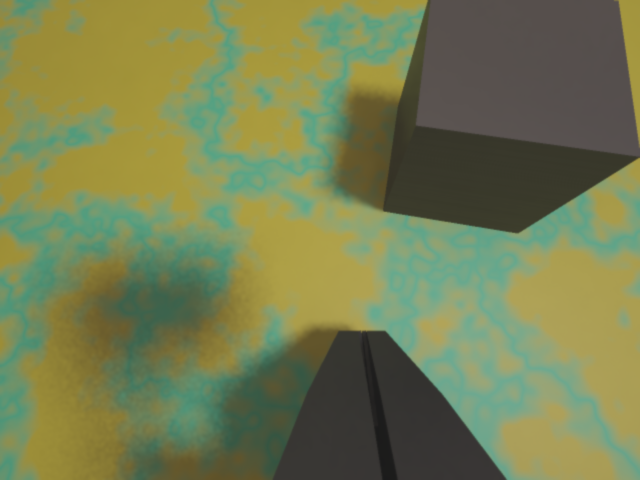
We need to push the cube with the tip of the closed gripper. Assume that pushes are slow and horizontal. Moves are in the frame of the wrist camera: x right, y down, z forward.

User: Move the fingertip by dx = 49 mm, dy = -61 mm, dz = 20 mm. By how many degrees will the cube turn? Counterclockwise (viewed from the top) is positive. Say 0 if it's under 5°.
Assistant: 17

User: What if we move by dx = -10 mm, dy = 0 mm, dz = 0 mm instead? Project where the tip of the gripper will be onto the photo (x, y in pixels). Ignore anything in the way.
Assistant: [329, 349]

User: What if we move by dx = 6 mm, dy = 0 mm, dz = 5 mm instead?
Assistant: [376, 343]

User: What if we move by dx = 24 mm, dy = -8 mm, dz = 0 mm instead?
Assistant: [435, 323]

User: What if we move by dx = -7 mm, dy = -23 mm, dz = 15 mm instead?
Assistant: [337, 271]

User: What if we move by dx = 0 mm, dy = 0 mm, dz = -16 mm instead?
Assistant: [367, 369]
